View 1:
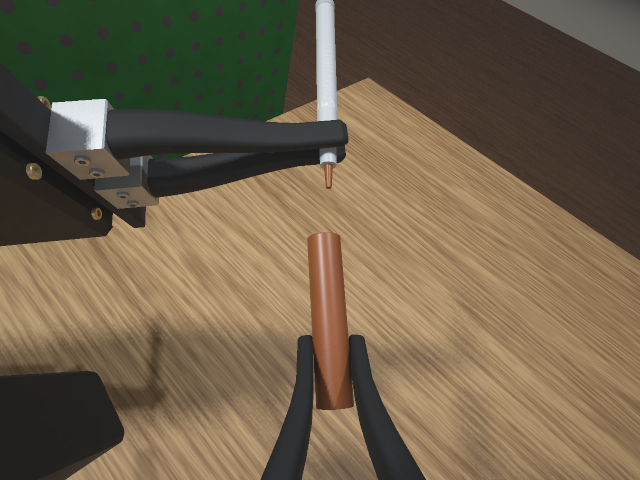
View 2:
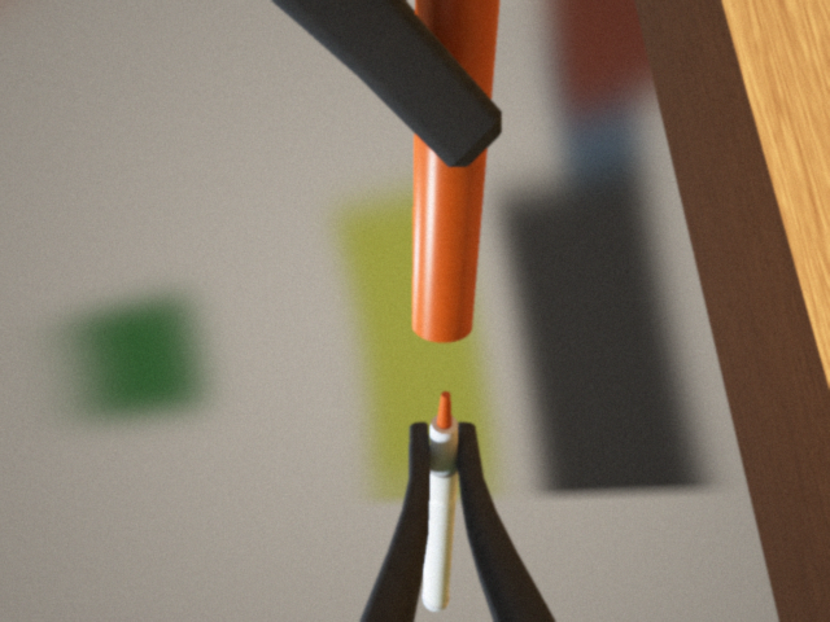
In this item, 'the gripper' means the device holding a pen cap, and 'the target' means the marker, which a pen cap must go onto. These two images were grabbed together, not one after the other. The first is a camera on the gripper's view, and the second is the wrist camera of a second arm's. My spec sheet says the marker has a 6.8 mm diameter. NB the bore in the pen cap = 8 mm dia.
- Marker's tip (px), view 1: [328, 187]
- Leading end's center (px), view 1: [323, 237]
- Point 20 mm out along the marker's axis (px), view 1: [329, 241]
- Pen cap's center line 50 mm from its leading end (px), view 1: [334, 397]
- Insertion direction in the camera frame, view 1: [-0.01, -0.95, 0.31]
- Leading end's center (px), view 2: [442, 327]
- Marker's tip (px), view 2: [445, 394]
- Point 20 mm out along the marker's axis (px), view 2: [449, 316]
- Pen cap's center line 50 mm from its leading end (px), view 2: [456, 12]
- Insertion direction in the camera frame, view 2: [0.00, 0.84, 0.55]
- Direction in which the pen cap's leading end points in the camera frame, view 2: [-0.01, 0.86, 0.50]
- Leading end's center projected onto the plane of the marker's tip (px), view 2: [439, 401]
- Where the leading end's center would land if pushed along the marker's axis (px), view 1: [322, 185]
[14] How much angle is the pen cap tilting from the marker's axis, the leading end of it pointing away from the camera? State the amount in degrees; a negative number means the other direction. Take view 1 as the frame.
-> -1
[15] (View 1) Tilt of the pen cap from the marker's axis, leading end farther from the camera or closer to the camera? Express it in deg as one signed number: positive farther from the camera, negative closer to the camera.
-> -1
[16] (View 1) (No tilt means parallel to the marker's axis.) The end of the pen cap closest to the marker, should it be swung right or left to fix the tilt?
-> It should be swung right.
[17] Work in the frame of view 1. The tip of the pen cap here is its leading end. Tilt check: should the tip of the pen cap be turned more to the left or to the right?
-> right
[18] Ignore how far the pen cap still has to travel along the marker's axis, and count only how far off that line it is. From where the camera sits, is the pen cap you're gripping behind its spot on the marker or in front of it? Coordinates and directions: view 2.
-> In front
